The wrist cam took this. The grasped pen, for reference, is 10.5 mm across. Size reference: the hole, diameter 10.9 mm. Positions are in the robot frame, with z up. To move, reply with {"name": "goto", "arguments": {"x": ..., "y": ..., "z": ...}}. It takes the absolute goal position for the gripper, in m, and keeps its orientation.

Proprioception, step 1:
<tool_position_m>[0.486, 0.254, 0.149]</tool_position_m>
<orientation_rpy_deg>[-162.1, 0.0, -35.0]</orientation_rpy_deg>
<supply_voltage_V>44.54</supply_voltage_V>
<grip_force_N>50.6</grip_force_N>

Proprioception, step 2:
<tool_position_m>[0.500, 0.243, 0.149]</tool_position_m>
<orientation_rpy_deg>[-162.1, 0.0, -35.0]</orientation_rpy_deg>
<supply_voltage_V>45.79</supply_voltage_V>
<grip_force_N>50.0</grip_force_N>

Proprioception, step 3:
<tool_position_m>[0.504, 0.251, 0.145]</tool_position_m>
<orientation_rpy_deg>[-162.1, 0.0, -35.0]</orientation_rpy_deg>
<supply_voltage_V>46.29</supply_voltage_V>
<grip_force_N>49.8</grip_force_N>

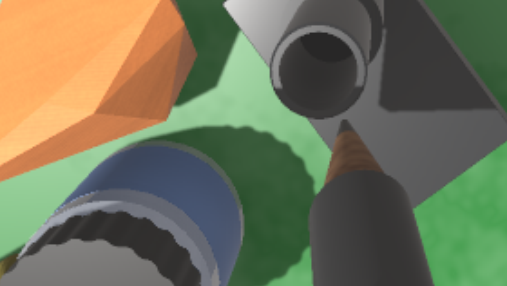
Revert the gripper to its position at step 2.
{"name": "goto", "arguments": {"x": 0.500, "y": 0.243, "z": 0.149}}
